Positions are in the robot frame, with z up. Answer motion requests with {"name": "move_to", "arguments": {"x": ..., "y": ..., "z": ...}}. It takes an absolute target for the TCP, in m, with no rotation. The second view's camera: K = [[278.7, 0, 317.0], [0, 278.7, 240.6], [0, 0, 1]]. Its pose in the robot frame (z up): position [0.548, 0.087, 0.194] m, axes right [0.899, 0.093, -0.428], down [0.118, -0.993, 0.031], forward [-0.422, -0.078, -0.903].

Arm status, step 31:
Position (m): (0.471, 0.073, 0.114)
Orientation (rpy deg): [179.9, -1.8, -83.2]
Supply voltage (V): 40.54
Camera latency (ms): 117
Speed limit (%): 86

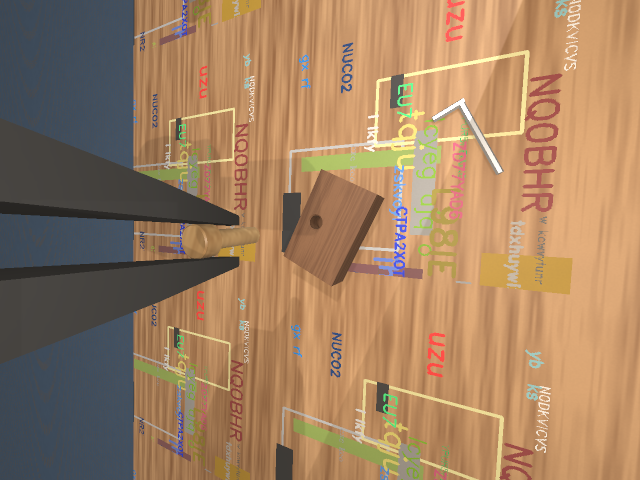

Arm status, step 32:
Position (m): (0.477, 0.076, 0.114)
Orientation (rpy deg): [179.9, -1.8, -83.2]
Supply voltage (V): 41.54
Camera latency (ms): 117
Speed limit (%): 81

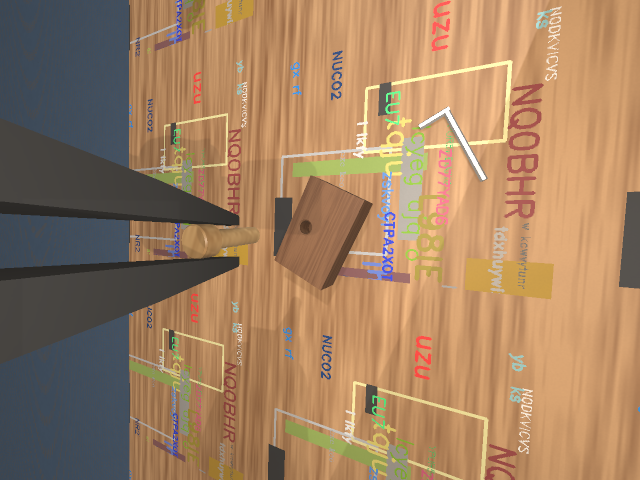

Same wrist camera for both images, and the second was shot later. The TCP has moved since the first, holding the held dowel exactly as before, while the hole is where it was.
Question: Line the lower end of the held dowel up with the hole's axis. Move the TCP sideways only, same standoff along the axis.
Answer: {"name": "move_to", "arguments": {"x": 0.479, "y": 0.080, "z": 0.114}}
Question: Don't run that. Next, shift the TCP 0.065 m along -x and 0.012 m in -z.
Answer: {"name": "move_to", "arguments": {"x": 0.412, "y": 0.076, "z": 0.102}}
